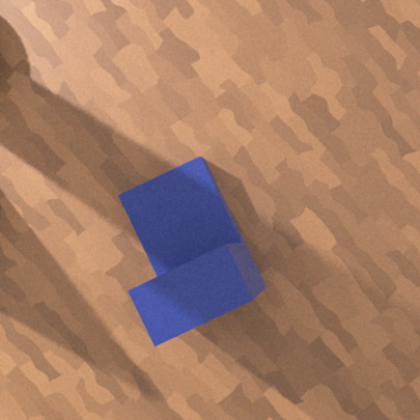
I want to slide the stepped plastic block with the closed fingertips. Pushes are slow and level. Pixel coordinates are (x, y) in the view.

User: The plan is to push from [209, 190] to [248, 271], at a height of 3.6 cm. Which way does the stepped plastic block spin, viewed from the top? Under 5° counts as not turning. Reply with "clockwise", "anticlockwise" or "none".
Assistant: clockwise
